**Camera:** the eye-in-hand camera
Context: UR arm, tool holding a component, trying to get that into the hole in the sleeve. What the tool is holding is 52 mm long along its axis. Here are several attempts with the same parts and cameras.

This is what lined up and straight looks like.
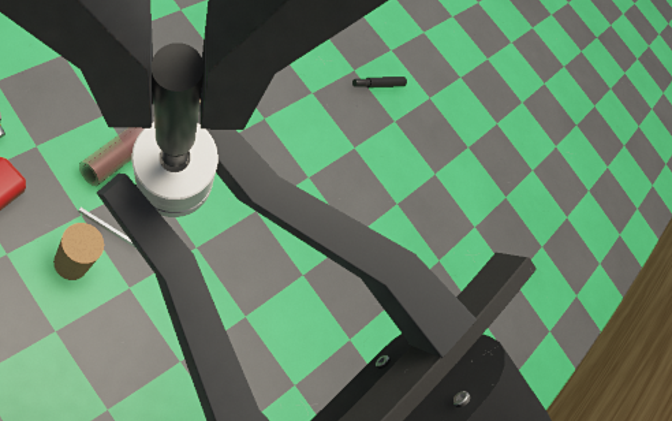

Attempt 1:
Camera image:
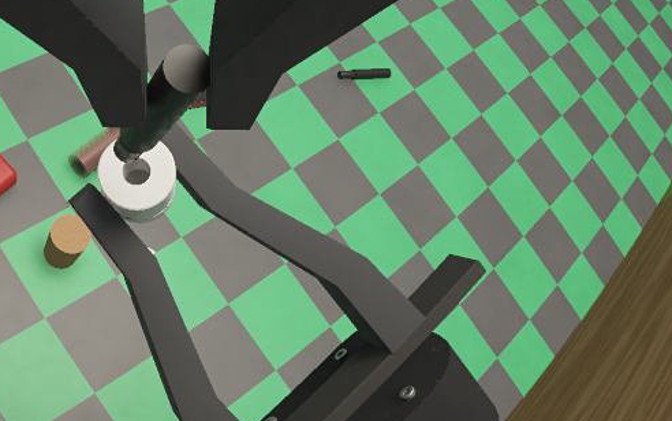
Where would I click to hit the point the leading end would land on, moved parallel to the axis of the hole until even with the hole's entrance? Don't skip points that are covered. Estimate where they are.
(131, 170)

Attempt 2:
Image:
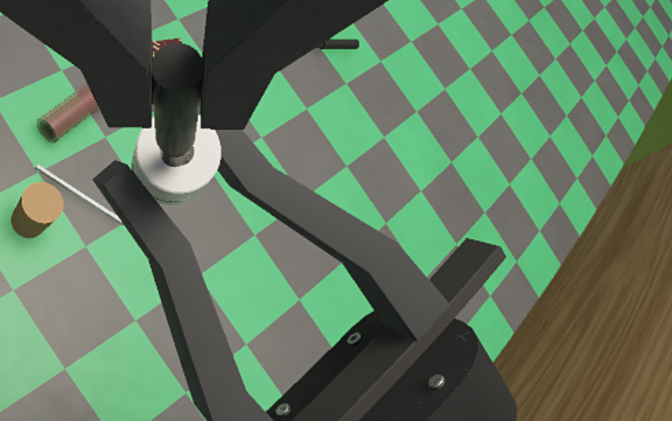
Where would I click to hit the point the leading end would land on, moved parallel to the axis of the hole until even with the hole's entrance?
(173, 156)

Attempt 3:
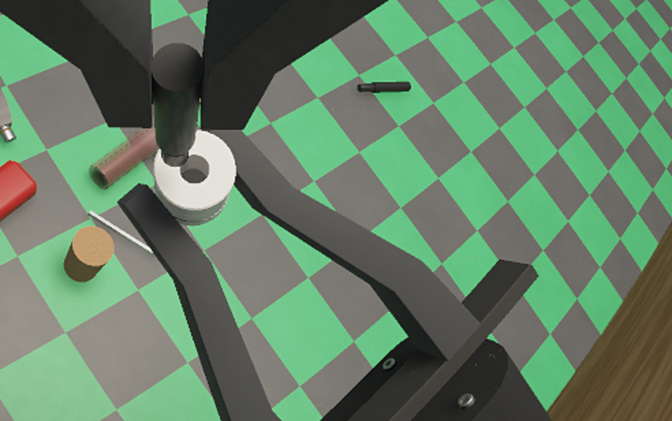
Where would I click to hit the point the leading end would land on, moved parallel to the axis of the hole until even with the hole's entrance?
(174, 165)

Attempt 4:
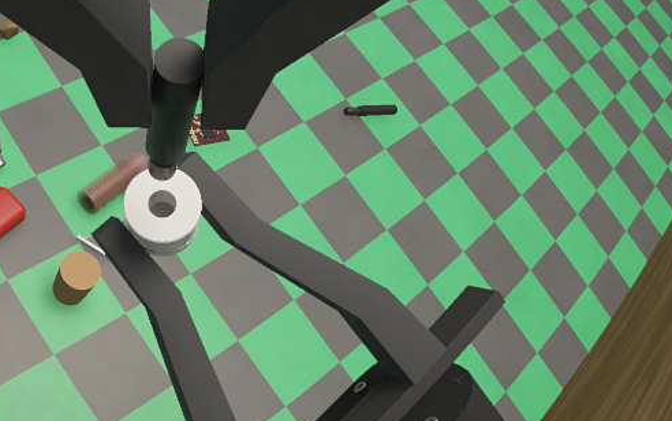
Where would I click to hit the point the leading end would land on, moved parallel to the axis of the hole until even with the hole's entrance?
(162, 191)

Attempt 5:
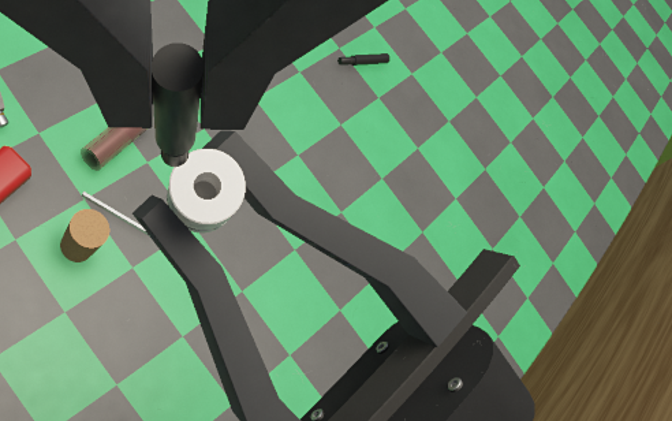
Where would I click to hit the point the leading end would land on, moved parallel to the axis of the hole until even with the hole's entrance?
(171, 173)

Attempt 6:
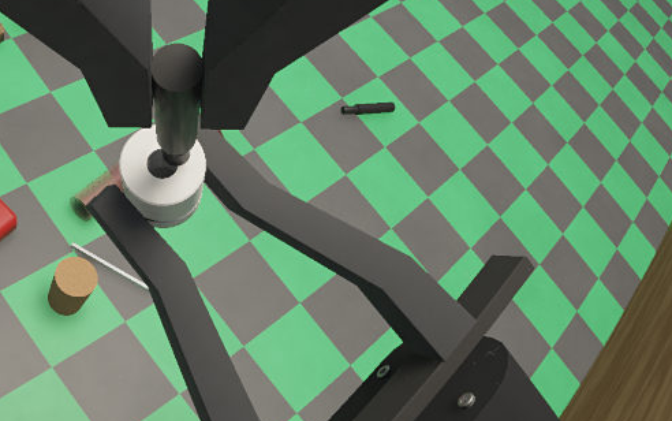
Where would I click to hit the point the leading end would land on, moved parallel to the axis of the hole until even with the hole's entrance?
(176, 156)
